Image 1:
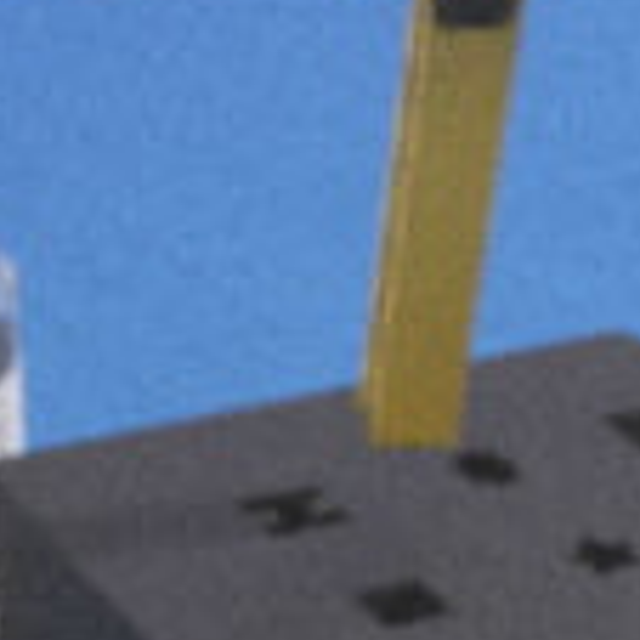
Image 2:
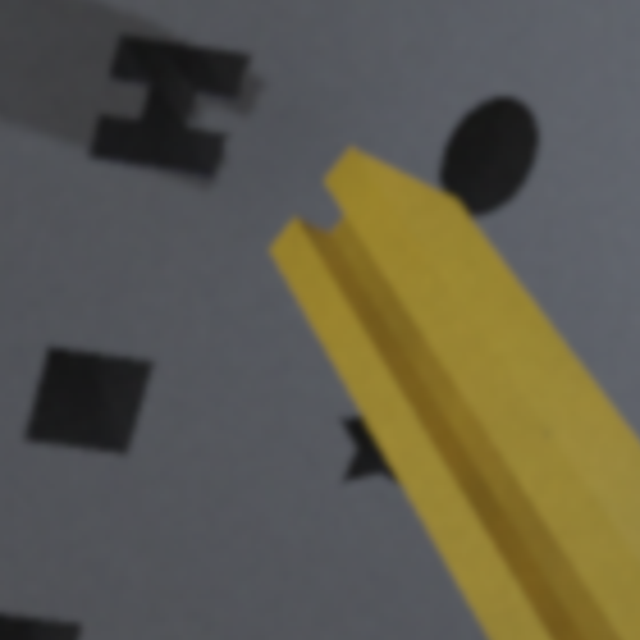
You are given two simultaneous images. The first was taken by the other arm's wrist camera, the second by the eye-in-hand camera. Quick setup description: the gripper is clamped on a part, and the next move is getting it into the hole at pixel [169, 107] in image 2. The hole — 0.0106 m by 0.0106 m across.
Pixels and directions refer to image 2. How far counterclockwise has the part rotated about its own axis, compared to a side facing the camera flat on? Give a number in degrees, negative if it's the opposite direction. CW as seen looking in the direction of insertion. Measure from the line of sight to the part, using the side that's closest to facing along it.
26

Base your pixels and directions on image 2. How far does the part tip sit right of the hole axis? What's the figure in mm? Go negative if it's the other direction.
12.5

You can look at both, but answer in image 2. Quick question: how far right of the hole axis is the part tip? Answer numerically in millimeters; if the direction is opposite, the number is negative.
12.5

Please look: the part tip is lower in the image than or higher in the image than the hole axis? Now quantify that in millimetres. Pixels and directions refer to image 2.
Lower, 5.6 mm

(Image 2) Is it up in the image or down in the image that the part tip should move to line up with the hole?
Up

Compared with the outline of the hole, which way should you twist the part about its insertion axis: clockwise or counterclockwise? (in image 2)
Twist it counterclockwise.

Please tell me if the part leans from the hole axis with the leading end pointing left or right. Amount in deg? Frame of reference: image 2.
Left, 1°

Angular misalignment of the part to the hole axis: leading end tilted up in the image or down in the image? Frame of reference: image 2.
Up

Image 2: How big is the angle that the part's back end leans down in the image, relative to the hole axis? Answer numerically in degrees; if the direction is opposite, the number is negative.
8
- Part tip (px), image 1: (405, 426)
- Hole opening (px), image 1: (293, 510)
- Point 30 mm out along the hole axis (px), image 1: (294, 279)
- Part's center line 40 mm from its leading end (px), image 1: (450, 121)
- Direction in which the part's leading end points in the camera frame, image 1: [-0.06, 0.85, 0.53]
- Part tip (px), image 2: (360, 221)
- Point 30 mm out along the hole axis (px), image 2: (289, 274)
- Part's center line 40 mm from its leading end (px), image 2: (610, 600)
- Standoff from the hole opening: 9.8 mm
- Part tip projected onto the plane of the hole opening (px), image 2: (317, 170)
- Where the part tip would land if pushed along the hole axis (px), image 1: (403, 500)

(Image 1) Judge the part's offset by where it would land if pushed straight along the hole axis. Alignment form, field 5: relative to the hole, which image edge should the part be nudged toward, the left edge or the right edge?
Left edge
